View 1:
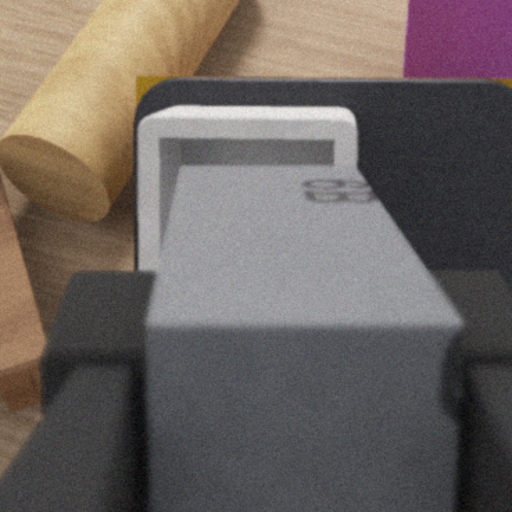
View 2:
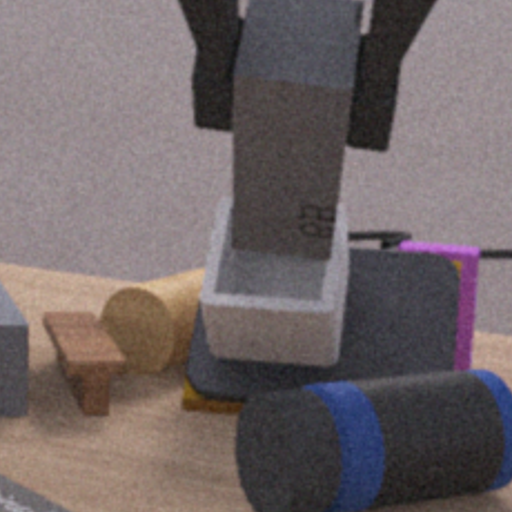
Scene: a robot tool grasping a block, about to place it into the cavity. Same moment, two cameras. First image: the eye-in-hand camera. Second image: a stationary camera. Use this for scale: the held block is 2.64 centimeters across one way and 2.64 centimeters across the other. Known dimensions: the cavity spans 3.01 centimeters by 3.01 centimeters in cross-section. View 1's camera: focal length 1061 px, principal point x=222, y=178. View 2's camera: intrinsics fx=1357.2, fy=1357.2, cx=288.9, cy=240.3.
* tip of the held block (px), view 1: x=266, y=249
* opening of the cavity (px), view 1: x=245, y=225
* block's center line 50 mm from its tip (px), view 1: x=286, y=368
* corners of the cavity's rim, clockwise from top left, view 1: x=159, y=137, x=334, y=139, x=331, y=313, x=159, y=308
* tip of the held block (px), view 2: x=287, y=214
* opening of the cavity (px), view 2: x=274, y=253
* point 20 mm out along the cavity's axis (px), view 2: x=269, y=210
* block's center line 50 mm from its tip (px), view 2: x=295, y=101
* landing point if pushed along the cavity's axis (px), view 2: x=291, y=255
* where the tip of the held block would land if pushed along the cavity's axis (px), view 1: x=274, y=228

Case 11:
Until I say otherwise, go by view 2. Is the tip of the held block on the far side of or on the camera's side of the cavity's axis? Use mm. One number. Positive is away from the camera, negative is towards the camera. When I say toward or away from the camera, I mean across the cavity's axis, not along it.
-1.5

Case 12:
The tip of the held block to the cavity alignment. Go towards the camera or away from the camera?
away

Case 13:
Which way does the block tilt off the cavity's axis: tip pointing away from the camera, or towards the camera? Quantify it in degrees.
away, 5°

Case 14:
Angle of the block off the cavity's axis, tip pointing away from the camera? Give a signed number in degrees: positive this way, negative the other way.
5

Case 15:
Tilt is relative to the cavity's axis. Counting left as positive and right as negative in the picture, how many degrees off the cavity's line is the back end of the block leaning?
-5°

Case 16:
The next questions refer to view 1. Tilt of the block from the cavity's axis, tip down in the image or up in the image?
up

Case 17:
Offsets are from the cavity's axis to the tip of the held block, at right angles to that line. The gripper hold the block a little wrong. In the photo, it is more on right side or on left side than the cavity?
Right side

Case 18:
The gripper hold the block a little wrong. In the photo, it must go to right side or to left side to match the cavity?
Left side
